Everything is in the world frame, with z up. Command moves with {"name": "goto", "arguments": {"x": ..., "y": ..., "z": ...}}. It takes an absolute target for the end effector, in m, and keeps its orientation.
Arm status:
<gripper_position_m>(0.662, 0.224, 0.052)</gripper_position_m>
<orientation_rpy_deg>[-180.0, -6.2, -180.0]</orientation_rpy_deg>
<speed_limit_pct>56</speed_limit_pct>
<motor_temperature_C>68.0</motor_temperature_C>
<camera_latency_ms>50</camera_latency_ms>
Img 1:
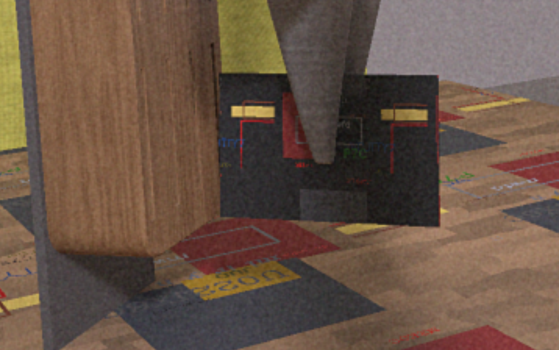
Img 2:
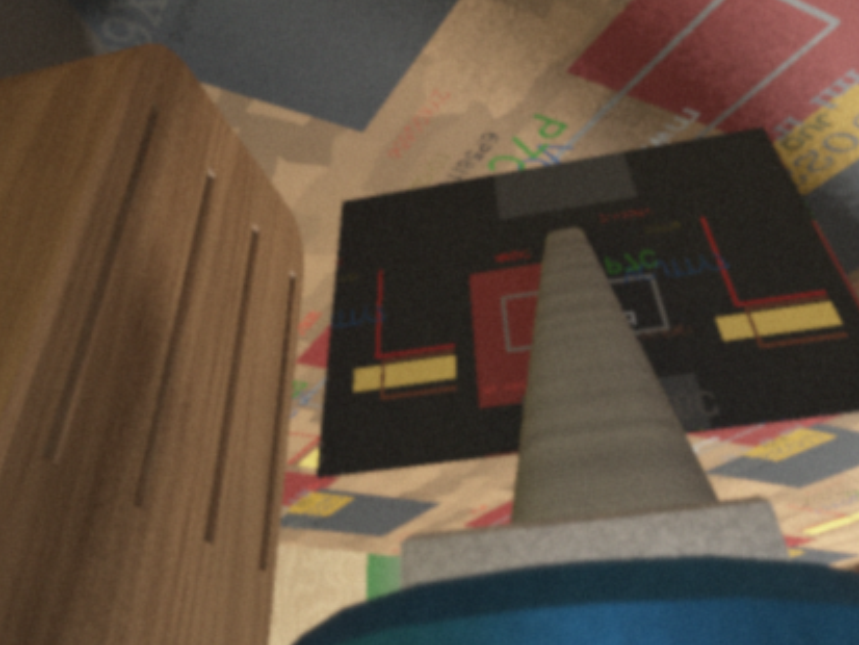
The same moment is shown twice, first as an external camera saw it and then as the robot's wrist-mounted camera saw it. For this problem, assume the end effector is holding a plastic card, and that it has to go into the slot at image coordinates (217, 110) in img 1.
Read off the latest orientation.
[-180.0, -6.2, -180.0]
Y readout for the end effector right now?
0.224
